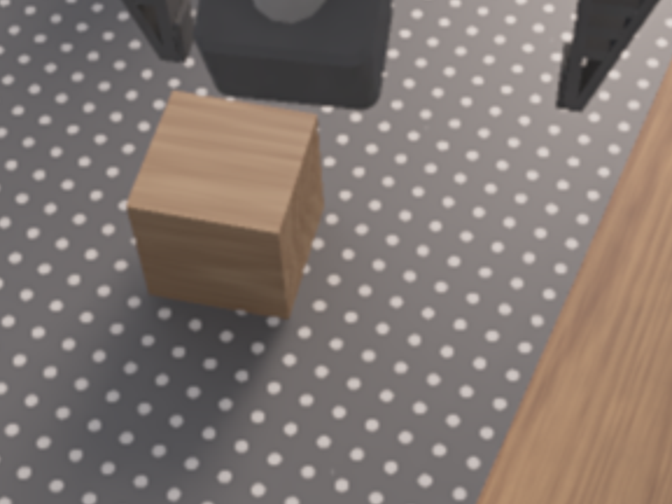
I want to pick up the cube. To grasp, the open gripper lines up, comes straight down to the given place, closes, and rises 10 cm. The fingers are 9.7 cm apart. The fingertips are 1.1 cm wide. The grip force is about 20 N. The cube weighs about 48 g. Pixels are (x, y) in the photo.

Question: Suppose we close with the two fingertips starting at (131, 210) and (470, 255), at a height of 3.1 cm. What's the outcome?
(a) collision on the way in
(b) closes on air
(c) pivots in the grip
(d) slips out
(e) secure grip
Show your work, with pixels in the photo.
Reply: Way in: clear.
The fingers overlap it by 1.3 cm from their tips.
Width at the pads: 4.4 cm
Once gripped, the pads press on it about 5° from head-on.
Weight: about 48 g
Center of mass: (231, 206), 1.3 cm horizontally from the middle of where it's gripped
The pads can hold that.
Answer: e
